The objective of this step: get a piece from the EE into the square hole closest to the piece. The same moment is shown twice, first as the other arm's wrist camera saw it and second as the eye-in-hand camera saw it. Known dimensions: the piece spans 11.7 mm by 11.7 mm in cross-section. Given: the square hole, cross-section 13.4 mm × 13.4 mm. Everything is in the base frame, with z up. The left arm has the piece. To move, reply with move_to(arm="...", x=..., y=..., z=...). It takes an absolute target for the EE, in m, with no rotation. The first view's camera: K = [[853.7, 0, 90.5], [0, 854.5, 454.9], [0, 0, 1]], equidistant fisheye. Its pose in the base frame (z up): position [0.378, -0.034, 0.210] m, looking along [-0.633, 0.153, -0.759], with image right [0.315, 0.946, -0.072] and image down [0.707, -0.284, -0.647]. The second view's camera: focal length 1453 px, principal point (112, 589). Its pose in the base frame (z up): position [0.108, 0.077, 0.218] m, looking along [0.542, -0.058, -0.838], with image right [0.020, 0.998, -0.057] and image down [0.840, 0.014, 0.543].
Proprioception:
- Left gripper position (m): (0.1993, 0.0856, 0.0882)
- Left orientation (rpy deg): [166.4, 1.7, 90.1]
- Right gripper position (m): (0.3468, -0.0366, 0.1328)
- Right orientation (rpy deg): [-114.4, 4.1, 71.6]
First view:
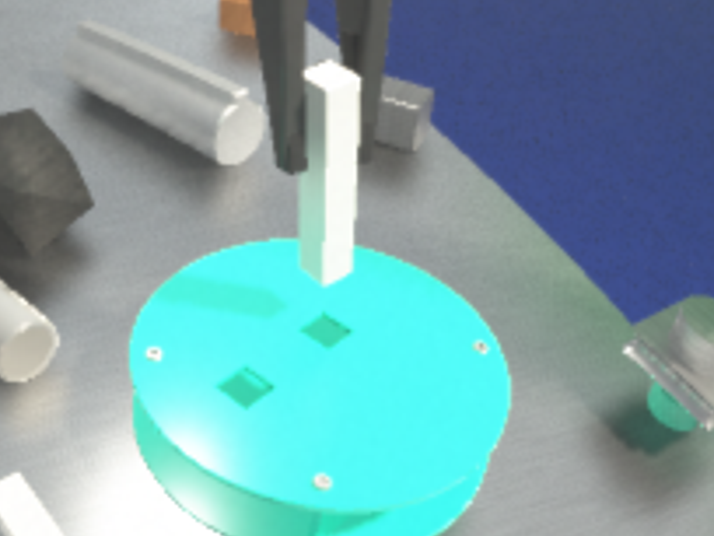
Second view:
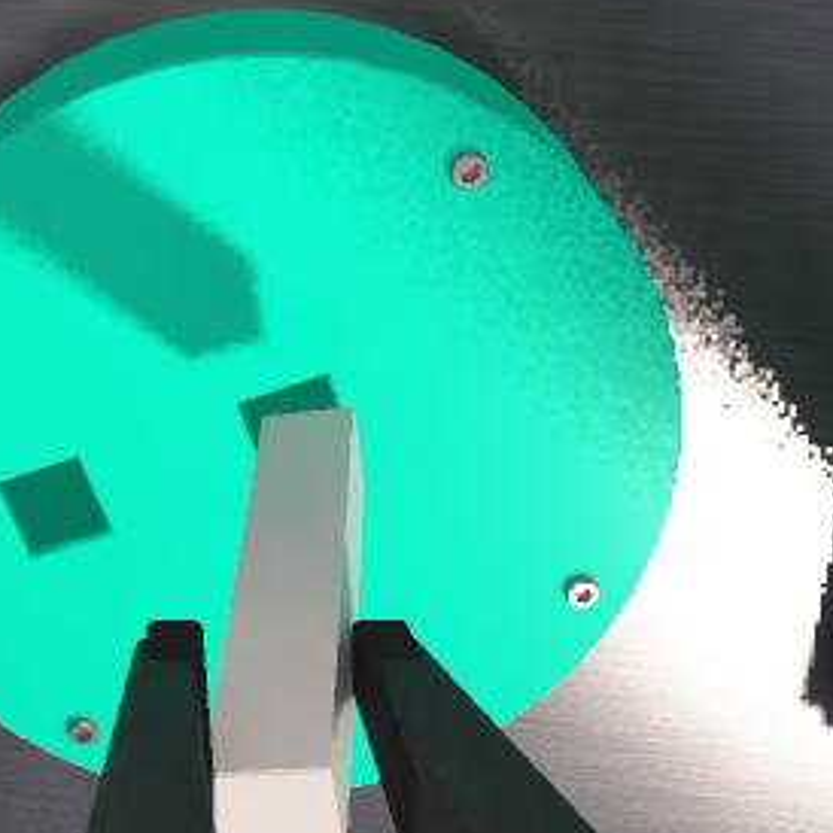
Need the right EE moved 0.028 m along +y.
move_to(arm="right", x=0.3468, y=-0.0086, z=0.1328)
